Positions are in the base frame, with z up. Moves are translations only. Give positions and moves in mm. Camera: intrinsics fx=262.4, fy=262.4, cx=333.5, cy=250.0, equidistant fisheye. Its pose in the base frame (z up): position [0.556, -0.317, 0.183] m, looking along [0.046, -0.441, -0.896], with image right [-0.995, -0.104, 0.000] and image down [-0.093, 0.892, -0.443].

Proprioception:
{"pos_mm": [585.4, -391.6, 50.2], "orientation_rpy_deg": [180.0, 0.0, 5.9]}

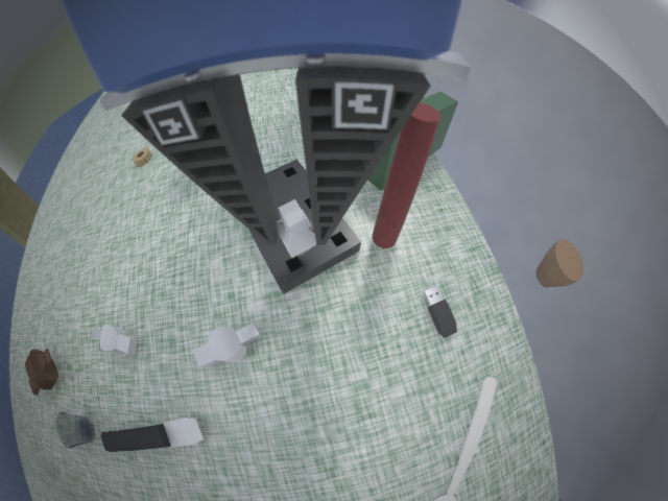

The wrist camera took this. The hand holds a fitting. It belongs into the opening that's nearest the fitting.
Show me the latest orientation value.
[180.0, 0.0, 5.9]
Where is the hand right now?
[585.4, -391.6, 50.2]
